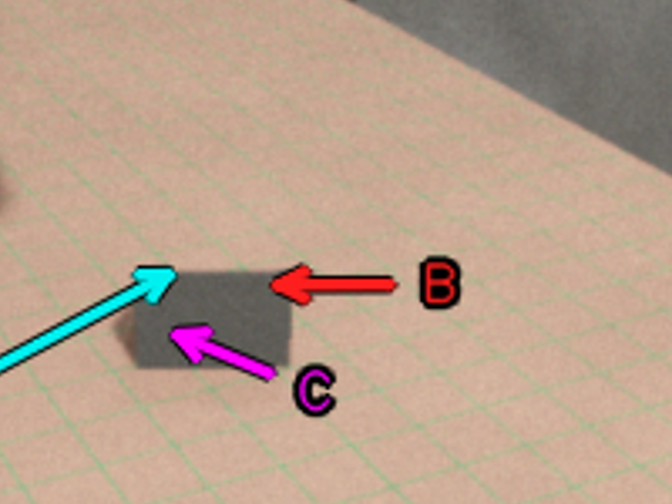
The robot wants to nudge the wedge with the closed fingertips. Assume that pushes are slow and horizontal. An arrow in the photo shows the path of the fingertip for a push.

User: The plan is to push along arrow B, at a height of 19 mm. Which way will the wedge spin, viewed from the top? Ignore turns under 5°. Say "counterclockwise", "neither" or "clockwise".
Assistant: clockwise
